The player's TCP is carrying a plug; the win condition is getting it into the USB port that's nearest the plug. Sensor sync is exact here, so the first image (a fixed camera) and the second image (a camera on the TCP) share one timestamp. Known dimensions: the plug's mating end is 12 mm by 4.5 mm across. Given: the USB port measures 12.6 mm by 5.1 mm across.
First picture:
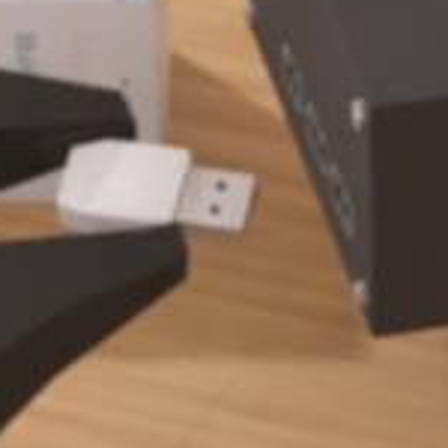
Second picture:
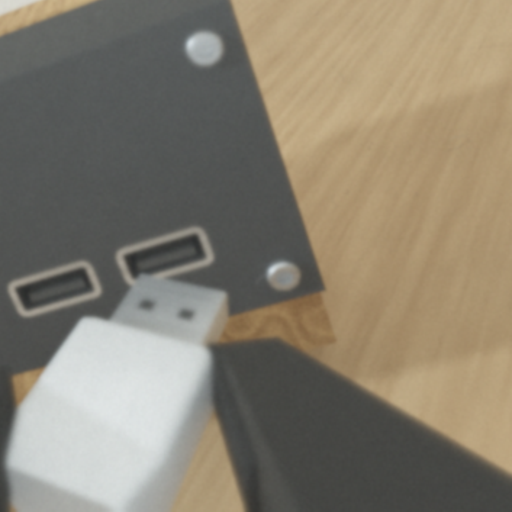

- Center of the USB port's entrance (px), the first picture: (341, 200)
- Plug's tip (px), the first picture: (250, 210)
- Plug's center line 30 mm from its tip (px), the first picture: (82, 187)
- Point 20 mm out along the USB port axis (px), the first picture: (230, 217)
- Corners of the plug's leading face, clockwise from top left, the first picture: (257, 175), (258, 191), (244, 245), (243, 229)
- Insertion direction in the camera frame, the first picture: [0.97, -0.16, 0.21]
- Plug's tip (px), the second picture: (183, 295)
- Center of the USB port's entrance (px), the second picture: (164, 256)
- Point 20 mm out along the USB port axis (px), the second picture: (169, 338)
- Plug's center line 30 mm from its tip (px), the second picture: (76, 485)
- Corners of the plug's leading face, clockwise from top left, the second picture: (140, 272), (227, 291), (228, 319), (143, 299)
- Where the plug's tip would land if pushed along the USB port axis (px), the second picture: (177, 231)
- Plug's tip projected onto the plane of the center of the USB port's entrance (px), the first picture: (346, 195)
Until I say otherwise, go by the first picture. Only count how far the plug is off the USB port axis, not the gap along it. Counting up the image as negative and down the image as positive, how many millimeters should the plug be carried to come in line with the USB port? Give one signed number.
+0.7 mm
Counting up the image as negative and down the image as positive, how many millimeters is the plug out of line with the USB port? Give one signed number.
-0.7 mm
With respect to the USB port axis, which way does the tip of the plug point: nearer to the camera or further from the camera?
Nearer
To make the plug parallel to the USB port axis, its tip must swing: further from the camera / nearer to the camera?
Further
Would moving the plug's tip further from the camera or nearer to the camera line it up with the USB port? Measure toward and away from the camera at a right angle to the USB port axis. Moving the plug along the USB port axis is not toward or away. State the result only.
Further
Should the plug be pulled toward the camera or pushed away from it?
pushed
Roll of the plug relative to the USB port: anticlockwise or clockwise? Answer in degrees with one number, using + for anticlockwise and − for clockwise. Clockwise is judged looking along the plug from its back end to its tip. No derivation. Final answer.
-16
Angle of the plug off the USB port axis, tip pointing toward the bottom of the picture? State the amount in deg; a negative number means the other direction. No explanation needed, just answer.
16
